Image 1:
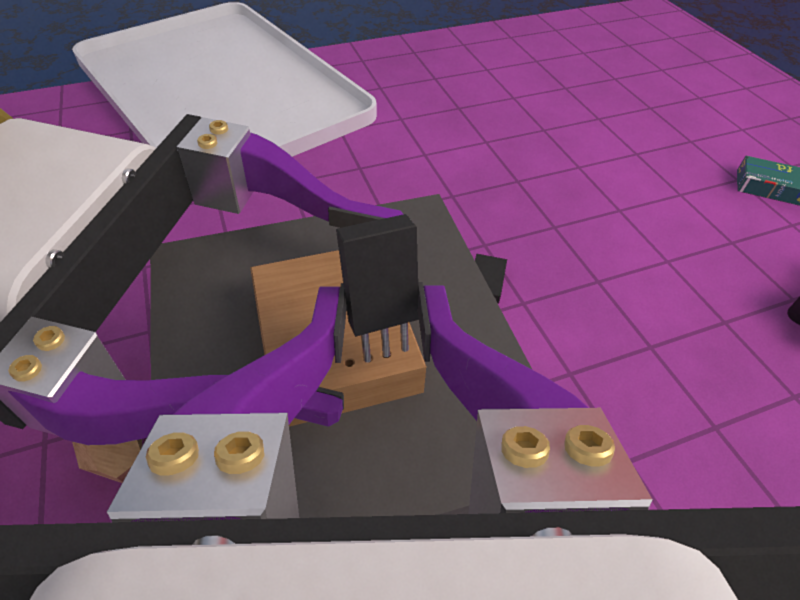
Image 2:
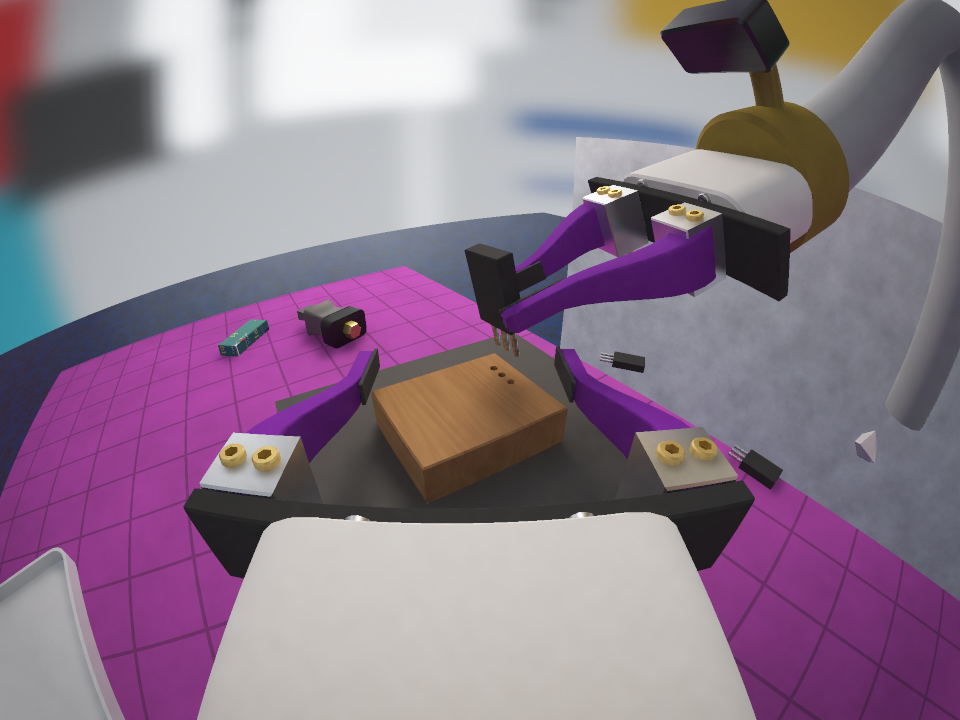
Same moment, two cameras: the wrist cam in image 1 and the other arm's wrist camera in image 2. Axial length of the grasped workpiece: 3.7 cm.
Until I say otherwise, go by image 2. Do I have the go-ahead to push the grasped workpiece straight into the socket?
Not yet. Swing the grasped workpiece's back end 11° right and 8° farther from the camera, pivoting on its tip. Twist it 4° clockwise, as seen from its back end. Shift the grasped workpiece 1 mm left and 6 mm closer to the camera. Then guide it straight in.
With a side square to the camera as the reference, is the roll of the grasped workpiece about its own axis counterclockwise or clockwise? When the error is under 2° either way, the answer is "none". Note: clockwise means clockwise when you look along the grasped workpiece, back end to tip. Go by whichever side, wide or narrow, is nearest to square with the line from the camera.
counterclockwise
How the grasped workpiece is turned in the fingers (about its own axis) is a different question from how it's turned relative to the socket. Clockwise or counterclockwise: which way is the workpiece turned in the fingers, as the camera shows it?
counterclockwise
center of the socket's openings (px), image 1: (367,358)
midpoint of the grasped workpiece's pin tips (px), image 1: (386,354)
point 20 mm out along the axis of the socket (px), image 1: (365,311)
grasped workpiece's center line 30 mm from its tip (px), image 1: (378,254)
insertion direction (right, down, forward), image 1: [-0.02, 0.64, 0.77]
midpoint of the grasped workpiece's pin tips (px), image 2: (507,349)
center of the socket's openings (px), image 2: (502,374)
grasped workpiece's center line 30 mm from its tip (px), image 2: (491,271)
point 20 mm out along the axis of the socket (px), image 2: (504,321)
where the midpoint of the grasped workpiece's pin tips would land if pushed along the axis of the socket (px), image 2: (506,366)
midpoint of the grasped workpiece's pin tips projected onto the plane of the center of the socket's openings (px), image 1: (386,368)
